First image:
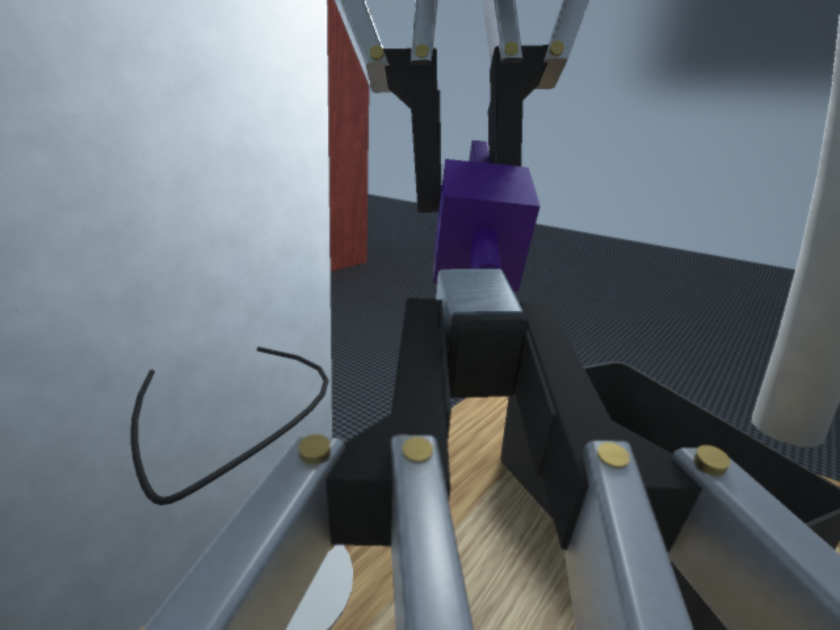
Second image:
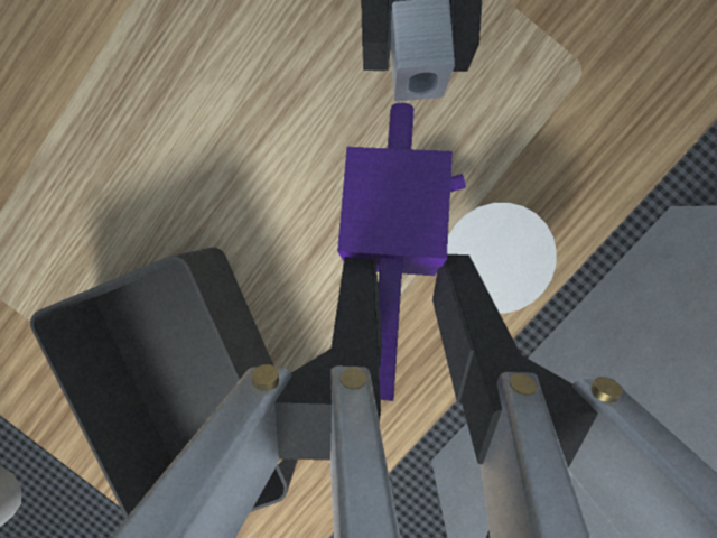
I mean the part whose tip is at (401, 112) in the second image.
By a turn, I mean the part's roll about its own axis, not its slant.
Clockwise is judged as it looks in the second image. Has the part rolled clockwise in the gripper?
No
